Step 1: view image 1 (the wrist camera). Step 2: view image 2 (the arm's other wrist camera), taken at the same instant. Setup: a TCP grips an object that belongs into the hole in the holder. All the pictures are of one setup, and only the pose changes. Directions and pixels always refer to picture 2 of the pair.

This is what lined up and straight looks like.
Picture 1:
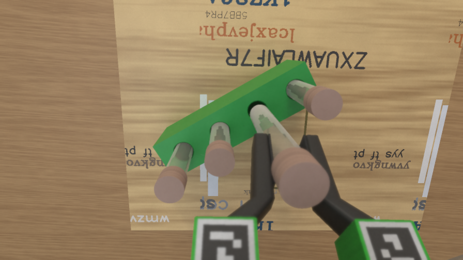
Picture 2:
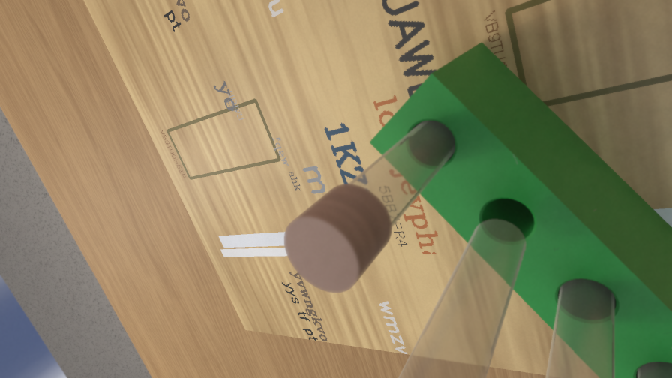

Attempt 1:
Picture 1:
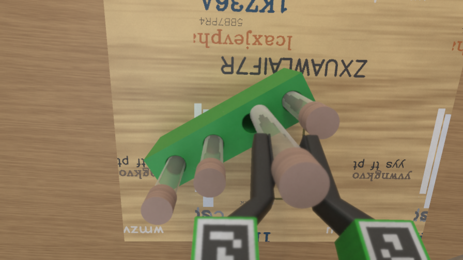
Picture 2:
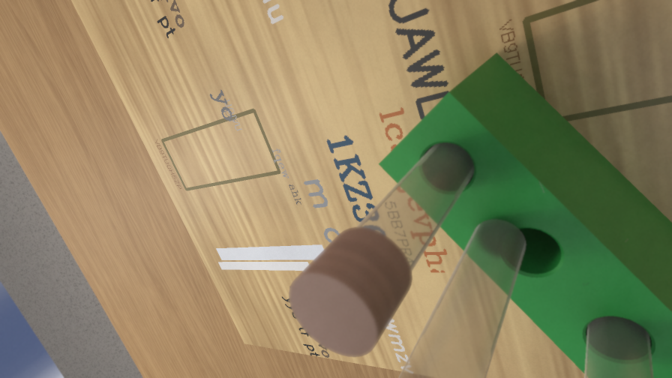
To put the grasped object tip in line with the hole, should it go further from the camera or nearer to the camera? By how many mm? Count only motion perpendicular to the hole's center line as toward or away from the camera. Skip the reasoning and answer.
1 mm further

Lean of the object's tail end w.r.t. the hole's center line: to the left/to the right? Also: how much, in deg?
0.3° left

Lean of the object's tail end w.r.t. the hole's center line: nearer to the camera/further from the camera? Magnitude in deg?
0.2° nearer
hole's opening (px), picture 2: (530, 252)
